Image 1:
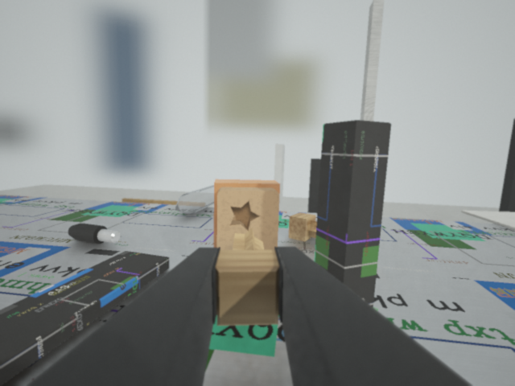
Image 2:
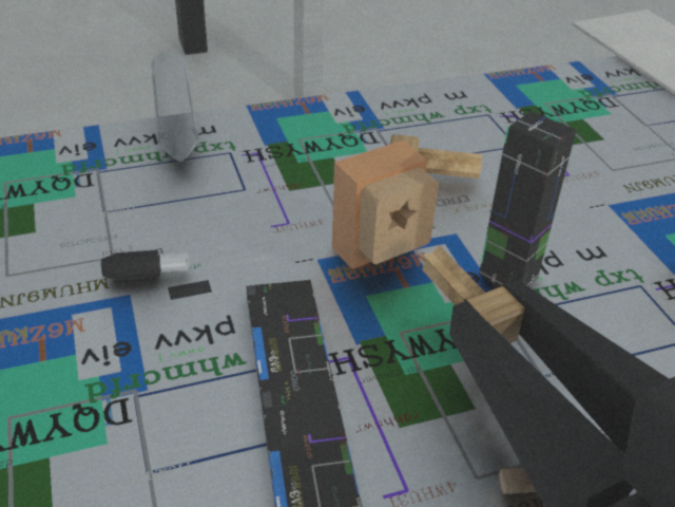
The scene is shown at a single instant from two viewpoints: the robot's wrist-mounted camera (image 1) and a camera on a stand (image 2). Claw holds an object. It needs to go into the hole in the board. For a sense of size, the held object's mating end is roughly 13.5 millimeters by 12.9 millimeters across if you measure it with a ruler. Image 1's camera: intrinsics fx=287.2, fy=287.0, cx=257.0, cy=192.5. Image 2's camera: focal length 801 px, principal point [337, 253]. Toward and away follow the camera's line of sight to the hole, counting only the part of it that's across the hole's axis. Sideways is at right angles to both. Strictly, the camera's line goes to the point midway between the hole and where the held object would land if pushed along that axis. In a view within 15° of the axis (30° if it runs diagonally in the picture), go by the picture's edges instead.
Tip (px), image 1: [247, 241]
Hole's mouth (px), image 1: [243, 216]
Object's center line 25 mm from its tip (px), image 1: [247, 262]
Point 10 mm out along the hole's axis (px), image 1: [244, 221]
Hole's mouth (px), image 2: [401, 217]
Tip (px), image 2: [433, 258]
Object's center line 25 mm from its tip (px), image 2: [466, 293]
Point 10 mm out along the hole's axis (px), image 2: [414, 229]
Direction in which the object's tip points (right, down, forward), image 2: [-0.47, -0.58, 0.67]
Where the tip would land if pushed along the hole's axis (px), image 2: [401, 227]
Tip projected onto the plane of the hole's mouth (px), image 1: [244, 227]
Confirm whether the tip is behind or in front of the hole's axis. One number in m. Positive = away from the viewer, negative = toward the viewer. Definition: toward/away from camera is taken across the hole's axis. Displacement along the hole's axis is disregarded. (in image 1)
+0.0061
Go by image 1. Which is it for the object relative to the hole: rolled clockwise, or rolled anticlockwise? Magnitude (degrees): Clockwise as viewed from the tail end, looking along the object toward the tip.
Anticlockwise, 2 degrees
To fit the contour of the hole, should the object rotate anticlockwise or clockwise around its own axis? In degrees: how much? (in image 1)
Clockwise, 2 degrees
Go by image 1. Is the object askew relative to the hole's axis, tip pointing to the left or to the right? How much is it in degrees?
Right, 4 degrees
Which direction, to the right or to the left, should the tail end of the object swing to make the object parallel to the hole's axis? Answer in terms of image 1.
Right
